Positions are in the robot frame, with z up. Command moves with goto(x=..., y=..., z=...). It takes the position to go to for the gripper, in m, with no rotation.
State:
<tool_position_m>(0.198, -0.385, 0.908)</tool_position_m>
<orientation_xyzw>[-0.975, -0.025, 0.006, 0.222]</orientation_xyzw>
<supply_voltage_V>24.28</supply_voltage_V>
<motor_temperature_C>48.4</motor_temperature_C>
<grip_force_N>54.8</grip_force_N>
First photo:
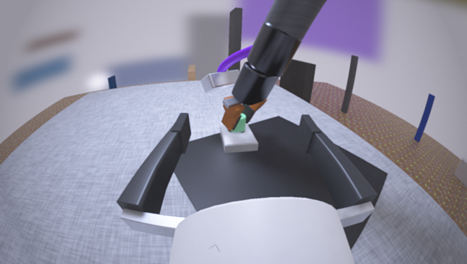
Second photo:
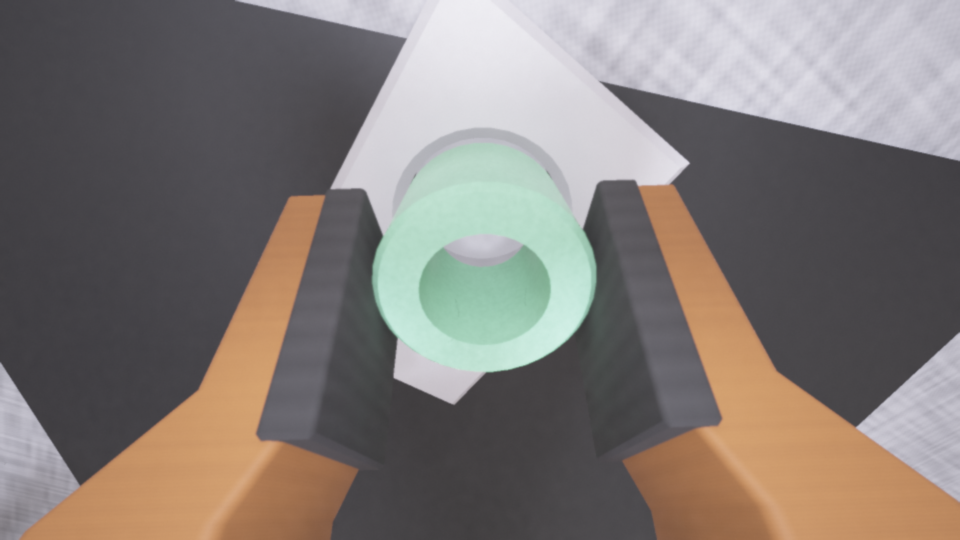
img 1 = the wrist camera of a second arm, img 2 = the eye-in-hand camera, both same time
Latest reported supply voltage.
24.28 V

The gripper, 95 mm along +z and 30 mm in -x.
goto(x=0.168, y=-0.385, z=1.003)
